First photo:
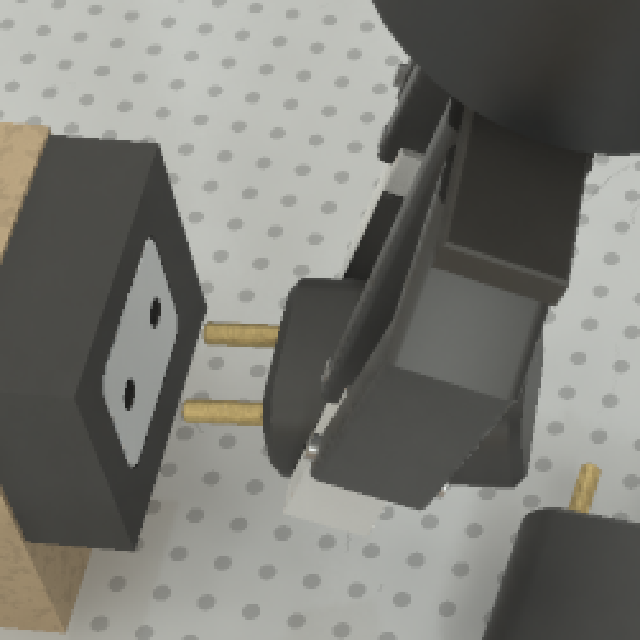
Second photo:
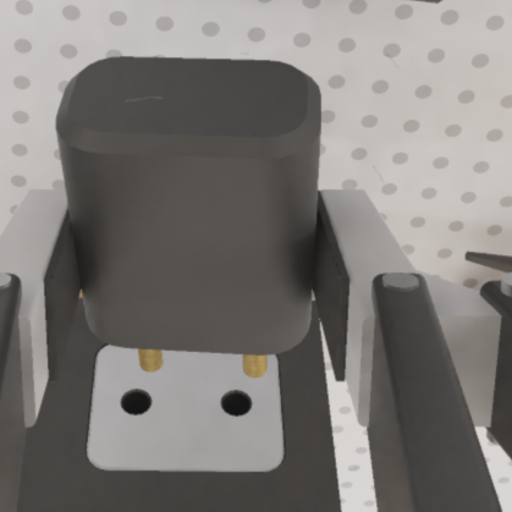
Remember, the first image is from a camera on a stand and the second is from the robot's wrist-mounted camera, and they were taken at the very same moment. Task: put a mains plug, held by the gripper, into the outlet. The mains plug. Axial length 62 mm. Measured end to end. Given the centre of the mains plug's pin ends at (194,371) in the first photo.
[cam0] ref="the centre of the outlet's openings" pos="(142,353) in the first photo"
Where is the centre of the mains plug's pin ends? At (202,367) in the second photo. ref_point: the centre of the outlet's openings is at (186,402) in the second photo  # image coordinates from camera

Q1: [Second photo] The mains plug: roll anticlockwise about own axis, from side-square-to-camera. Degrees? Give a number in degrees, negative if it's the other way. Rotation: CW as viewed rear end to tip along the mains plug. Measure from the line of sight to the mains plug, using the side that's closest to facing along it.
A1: -8
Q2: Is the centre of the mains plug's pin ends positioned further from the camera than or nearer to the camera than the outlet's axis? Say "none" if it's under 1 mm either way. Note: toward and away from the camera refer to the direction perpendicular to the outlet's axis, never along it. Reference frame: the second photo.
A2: none
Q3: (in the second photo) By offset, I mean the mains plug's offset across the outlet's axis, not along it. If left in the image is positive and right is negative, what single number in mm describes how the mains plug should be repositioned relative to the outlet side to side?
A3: +3 mm
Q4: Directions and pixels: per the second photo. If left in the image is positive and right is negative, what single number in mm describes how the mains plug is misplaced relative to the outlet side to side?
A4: -3 mm
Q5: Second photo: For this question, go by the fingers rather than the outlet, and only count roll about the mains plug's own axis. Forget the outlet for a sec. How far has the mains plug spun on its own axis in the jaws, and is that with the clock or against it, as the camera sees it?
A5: 5 degrees with the clock
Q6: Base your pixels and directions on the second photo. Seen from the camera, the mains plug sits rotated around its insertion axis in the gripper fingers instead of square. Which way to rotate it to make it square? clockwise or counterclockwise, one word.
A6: counterclockwise
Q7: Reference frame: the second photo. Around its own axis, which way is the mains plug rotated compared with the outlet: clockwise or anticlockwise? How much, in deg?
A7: clockwise, 5°
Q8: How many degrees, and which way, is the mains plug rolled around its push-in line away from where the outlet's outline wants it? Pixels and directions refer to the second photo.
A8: 5° clockwise.
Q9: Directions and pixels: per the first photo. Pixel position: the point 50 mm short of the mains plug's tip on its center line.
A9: (465,384)
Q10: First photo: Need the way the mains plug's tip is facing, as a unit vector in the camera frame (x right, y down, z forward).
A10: [-1.00, -0.05, 0.03]
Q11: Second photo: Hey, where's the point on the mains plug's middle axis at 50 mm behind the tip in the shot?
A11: (192,160)
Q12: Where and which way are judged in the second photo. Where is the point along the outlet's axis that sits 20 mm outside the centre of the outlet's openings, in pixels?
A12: (186,334)
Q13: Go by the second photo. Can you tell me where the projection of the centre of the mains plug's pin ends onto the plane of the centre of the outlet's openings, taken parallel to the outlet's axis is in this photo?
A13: (201,401)
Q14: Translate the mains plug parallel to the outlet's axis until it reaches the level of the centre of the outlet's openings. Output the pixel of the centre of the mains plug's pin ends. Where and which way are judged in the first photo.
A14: (138,366)
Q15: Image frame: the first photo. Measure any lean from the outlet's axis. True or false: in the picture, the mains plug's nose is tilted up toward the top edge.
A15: False
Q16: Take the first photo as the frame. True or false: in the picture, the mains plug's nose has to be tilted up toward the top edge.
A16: True
